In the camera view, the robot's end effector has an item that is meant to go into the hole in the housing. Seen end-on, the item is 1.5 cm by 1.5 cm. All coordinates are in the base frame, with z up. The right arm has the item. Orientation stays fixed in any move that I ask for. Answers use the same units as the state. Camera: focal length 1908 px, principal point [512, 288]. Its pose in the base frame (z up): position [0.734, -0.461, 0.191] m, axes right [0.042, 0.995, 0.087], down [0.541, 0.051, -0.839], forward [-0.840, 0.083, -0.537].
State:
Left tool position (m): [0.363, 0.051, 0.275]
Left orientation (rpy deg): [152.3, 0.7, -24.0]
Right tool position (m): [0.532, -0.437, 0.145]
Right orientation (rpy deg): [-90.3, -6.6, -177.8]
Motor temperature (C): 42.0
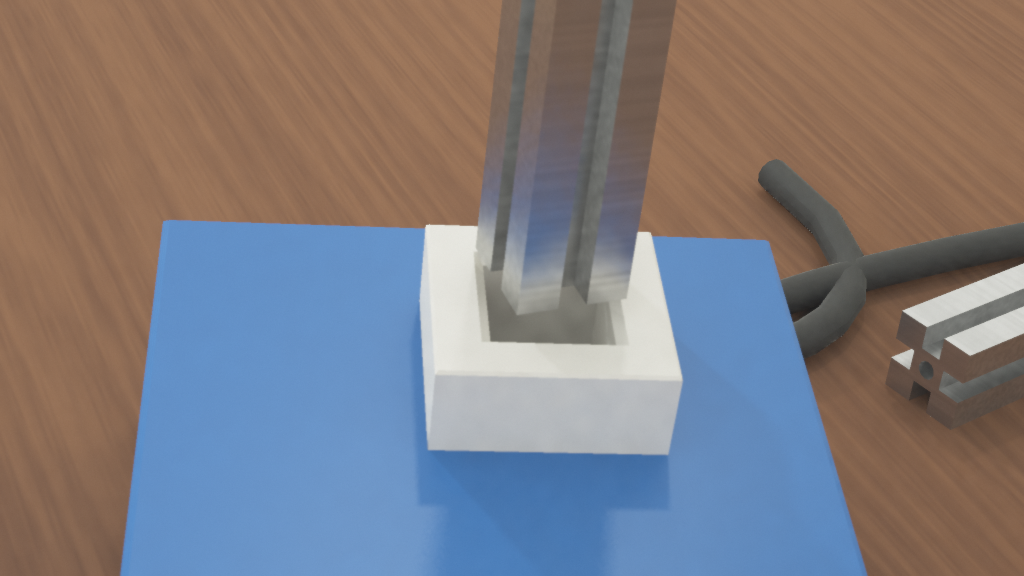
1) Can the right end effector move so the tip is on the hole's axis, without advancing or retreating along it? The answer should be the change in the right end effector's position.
[0.003, 0.000, 0.000]
